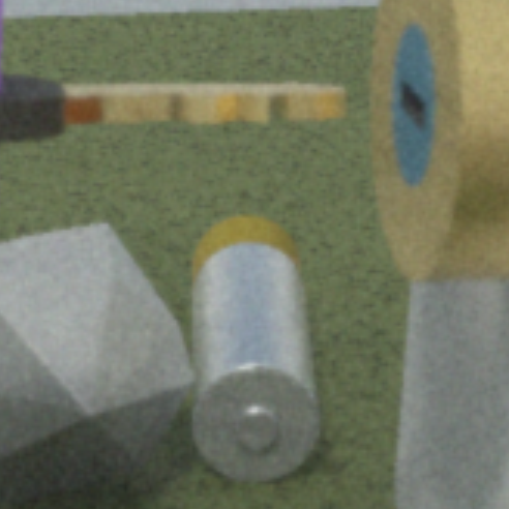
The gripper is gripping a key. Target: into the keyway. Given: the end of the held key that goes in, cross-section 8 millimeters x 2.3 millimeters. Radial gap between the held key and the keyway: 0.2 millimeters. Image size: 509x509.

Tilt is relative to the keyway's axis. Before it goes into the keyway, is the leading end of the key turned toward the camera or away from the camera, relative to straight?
away
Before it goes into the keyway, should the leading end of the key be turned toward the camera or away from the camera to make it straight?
toward
